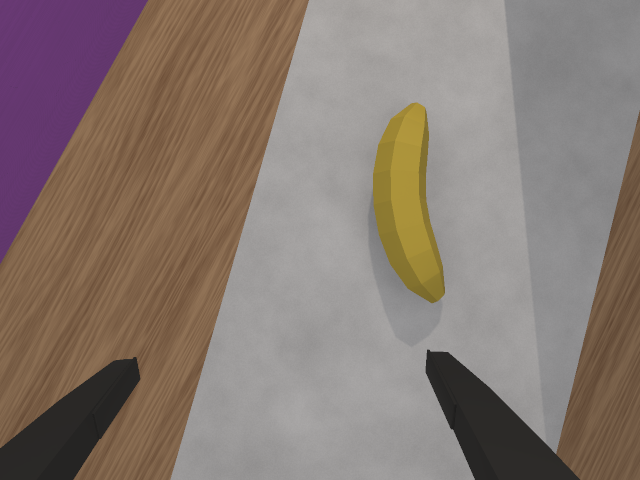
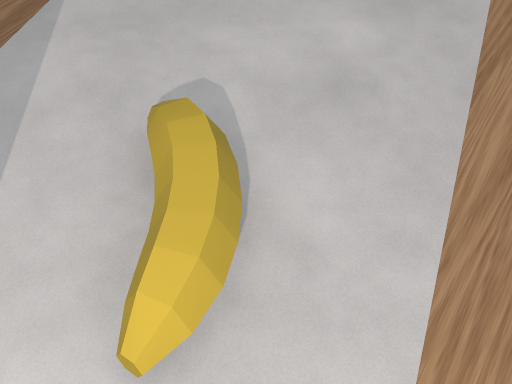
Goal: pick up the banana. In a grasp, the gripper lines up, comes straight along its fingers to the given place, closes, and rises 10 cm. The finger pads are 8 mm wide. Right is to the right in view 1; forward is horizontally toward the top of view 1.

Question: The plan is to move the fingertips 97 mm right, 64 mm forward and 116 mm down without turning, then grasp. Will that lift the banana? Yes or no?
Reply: No
